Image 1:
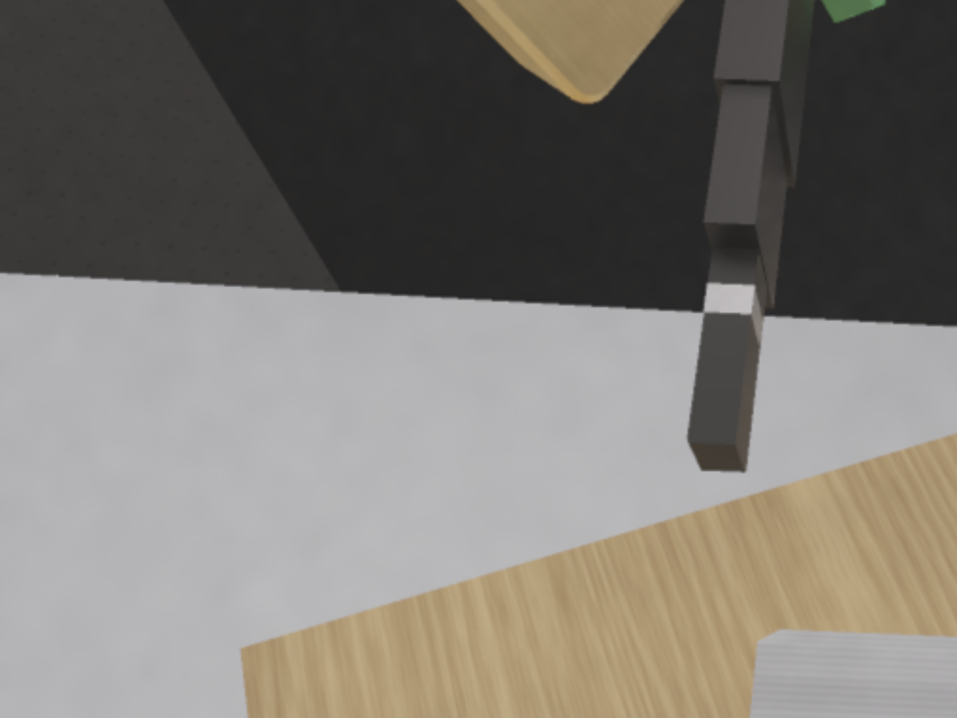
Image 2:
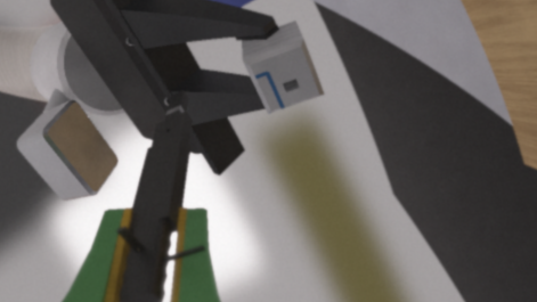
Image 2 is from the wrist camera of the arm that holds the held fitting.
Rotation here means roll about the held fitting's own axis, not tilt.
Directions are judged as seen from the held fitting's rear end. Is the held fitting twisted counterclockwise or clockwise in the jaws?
counterclockwise

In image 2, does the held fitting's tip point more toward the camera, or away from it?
away
